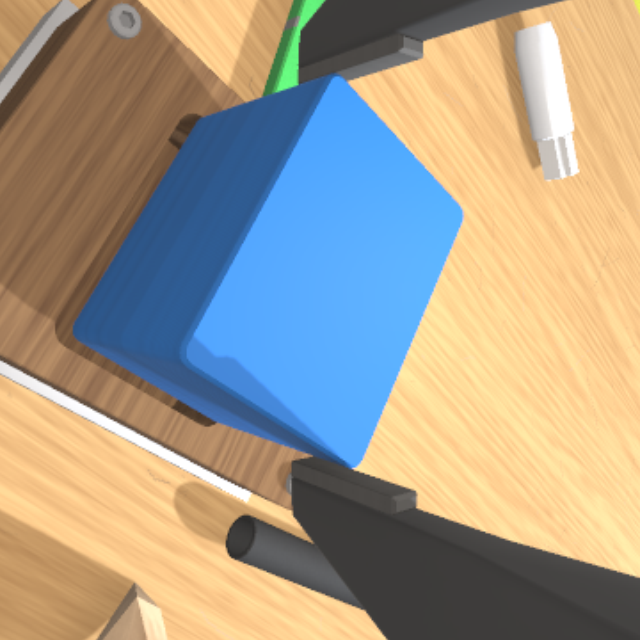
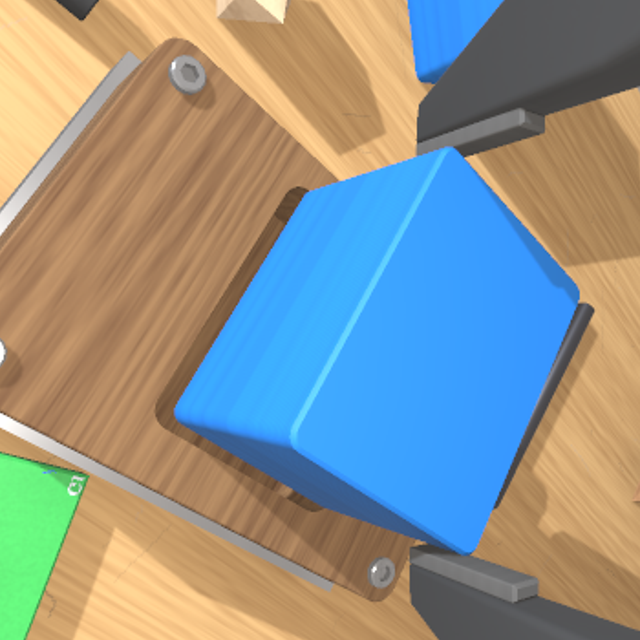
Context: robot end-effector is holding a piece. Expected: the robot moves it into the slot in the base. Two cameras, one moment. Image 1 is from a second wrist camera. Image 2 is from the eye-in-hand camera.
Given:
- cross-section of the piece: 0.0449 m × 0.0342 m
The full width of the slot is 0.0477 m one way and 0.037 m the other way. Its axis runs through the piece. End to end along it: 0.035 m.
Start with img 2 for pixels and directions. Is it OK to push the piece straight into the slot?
Yes. It's lined up and straight, so push it straight in.
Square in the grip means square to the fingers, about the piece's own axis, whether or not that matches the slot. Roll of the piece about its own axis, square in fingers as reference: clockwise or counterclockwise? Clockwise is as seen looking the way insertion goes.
clockwise
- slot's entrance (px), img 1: (202, 271)
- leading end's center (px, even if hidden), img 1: (212, 271)
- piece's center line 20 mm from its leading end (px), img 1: (279, 272)
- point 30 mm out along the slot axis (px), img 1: (306, 272)
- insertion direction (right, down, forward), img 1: [-0.61, 0.00, 0.79]
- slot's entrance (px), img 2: (308, 350)
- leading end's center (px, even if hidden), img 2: (319, 351)
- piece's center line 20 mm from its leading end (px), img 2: (391, 352)
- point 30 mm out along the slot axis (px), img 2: (417, 352)
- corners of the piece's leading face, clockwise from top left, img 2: (309, 190), (432, 302), (329, 508), (172, 415)
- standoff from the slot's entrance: 4 mm
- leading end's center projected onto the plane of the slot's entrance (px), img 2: (308, 350)
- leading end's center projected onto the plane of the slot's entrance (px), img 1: (201, 271)
